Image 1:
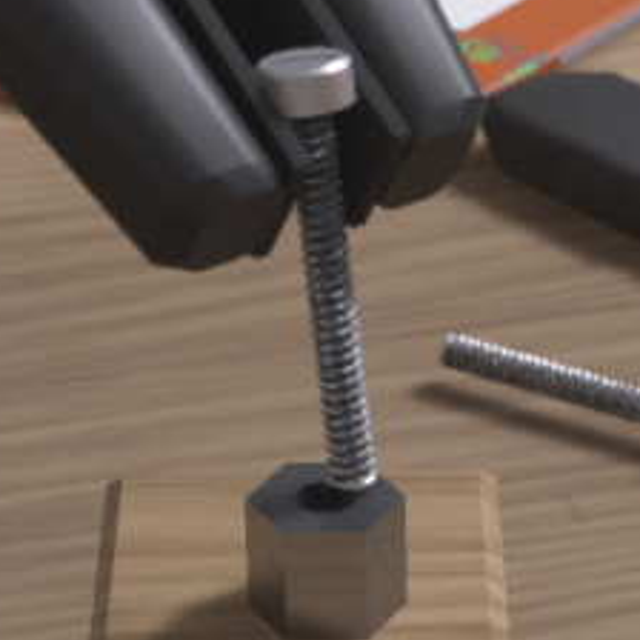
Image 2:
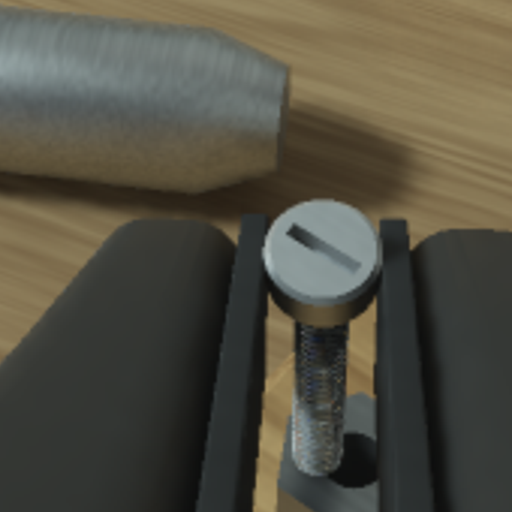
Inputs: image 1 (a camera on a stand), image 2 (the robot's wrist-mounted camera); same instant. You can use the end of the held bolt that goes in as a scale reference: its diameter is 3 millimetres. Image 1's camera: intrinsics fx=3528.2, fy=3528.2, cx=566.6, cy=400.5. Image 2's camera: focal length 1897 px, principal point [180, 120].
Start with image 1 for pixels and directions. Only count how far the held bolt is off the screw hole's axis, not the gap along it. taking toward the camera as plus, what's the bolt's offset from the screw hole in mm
-1.2 mm
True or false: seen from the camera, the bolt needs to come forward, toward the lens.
True
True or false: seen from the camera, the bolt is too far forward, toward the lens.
False
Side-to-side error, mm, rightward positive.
1.8 mm
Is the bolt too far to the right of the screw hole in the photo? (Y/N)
Y
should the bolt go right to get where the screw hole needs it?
no
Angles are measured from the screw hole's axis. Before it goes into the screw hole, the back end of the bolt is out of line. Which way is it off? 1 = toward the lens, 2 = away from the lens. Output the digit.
2
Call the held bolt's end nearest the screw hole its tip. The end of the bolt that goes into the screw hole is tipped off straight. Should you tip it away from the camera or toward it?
away
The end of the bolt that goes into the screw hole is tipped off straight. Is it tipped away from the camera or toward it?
toward
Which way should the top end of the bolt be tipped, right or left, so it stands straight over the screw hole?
It should be tipped right.
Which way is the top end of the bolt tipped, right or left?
It's tipped left.
